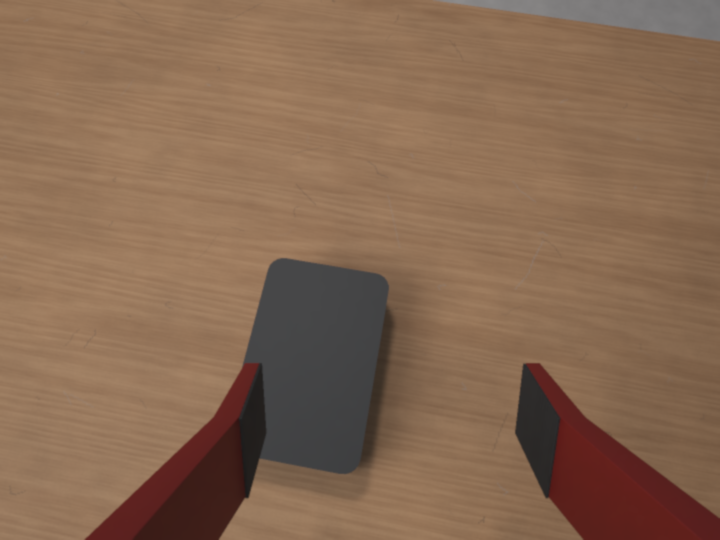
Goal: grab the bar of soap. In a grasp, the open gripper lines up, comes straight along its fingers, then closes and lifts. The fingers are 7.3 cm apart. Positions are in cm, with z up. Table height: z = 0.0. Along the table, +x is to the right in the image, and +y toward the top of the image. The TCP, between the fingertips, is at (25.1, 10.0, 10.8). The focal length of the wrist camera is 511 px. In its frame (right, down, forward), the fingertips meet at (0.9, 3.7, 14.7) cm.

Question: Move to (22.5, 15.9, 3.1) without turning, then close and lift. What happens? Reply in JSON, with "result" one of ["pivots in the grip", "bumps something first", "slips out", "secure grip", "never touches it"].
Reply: {"result": "secure grip"}

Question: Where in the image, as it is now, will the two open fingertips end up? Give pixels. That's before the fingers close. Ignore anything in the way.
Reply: (245, 292) and (401, 293)

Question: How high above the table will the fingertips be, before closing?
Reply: 3.1 cm
